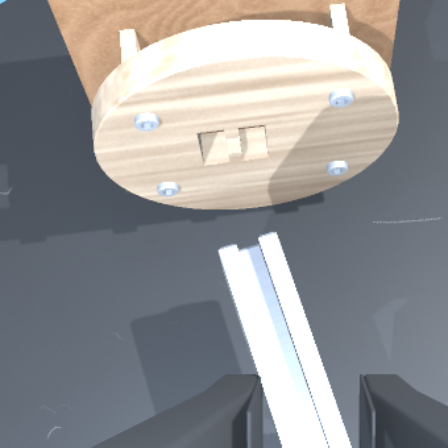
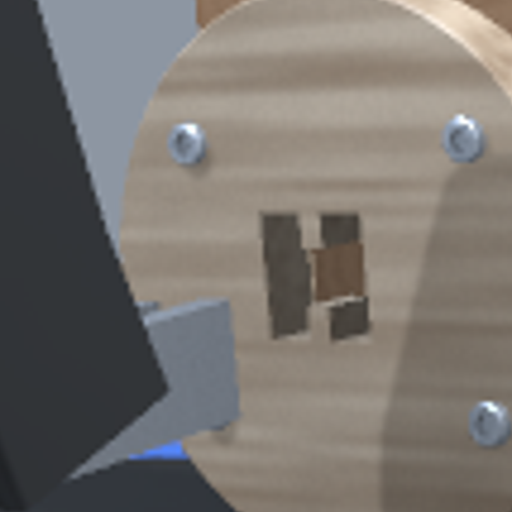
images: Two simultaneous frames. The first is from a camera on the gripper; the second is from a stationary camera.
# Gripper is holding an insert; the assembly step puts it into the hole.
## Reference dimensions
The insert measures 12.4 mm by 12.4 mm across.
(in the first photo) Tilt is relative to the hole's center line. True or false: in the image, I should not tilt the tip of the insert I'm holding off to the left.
True
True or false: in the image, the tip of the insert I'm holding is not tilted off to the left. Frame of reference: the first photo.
False
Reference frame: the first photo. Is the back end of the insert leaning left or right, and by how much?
Right, 11°
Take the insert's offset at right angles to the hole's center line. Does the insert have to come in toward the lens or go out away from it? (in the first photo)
in
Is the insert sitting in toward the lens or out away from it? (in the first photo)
out
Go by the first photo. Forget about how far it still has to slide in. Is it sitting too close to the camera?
No
